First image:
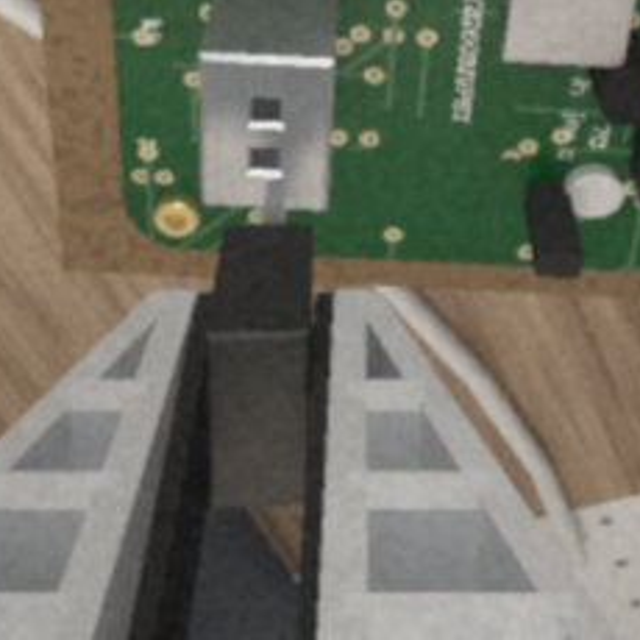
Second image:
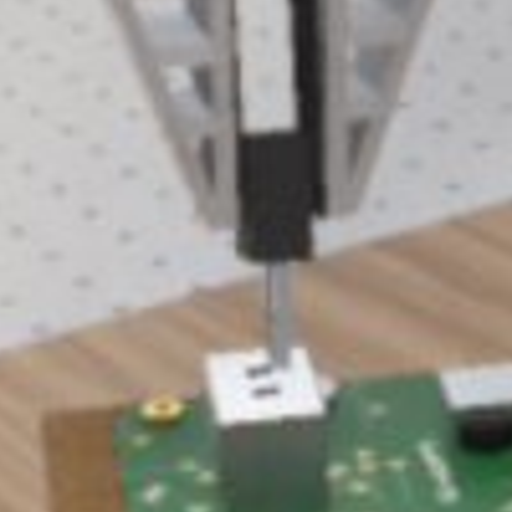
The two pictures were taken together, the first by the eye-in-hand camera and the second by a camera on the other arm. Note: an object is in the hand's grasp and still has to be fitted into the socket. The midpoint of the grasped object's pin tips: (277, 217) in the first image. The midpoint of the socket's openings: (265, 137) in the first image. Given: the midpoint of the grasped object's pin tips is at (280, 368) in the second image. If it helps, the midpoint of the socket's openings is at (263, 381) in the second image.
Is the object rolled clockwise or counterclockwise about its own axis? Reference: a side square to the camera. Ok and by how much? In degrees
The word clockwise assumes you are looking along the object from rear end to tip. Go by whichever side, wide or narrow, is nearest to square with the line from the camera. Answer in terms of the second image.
Can't tell exactly from this view: probably between 15° clockwise and 21° counterclockwise. I'd look again from closer, or from another side.
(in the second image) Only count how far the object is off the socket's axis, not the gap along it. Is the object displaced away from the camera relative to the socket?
No
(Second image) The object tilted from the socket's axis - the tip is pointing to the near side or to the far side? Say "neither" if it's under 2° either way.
near side
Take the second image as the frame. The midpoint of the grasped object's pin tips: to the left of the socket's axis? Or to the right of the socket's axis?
right
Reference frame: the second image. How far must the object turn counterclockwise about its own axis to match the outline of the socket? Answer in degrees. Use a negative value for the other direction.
-3
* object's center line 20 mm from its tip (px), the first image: (261, 386)
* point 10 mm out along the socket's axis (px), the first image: (251, 234)
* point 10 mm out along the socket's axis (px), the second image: (257, 289)
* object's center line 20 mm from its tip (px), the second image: (270, 164)
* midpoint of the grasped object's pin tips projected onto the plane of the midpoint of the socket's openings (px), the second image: (282, 400)
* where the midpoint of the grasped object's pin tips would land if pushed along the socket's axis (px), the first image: (280, 185)
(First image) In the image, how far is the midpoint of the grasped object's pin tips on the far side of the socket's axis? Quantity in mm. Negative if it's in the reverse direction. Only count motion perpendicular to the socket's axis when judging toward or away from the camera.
4.9
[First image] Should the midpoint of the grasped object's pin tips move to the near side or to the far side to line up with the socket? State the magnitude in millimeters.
near side, 4.9 mm
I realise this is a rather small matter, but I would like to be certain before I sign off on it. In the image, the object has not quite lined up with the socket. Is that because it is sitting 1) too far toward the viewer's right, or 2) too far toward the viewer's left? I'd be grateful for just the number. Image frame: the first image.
1
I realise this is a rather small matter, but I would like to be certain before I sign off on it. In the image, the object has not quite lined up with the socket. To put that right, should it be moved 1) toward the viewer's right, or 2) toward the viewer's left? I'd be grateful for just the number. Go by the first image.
2
